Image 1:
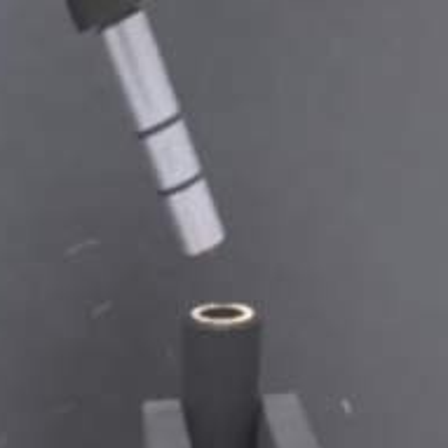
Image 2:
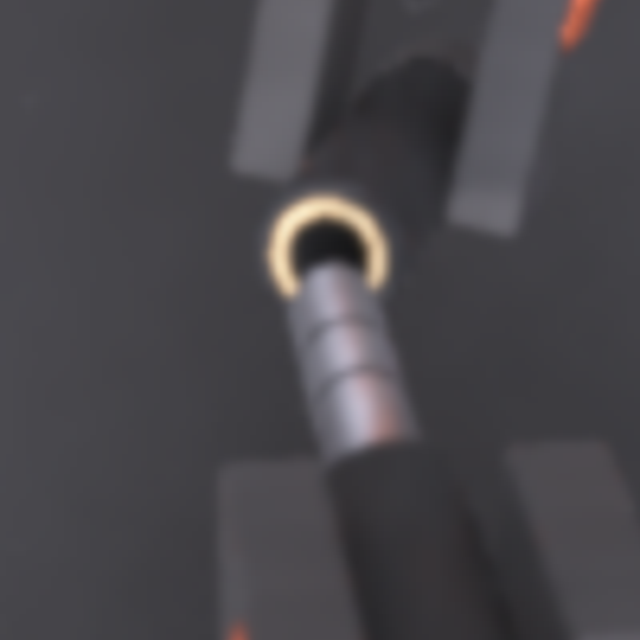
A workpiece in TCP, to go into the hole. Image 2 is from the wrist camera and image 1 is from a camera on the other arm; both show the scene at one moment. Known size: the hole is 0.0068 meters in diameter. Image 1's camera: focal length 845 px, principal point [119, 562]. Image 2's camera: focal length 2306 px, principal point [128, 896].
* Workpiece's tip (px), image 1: [205, 250]
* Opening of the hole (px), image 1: [222, 313]
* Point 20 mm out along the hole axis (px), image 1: [225, 161]
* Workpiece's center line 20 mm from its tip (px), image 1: [148, 100]
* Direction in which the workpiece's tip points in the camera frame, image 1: [0.41, 0.76, 0.51]
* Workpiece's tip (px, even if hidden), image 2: [331, 302]
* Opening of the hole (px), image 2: [328, 257]
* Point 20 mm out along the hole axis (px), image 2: [253, 359]
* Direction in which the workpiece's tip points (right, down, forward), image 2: [-0.05, -0.63, 0.78]
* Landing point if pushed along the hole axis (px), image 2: [362, 258]
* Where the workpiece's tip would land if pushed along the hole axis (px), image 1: [204, 315]

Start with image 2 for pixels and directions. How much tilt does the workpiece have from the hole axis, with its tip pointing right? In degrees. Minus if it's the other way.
-22

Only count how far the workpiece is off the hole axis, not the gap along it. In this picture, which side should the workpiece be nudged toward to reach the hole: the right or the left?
It should be nudged toward the left.

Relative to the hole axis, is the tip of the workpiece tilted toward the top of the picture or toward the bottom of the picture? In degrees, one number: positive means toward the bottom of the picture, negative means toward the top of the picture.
-3

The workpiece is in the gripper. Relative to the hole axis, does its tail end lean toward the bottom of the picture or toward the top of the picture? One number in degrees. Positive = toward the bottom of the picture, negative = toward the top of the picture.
3

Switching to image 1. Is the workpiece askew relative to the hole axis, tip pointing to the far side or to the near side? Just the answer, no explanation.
Far side

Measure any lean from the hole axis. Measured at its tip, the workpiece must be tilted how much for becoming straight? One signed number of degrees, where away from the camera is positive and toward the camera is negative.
-3°
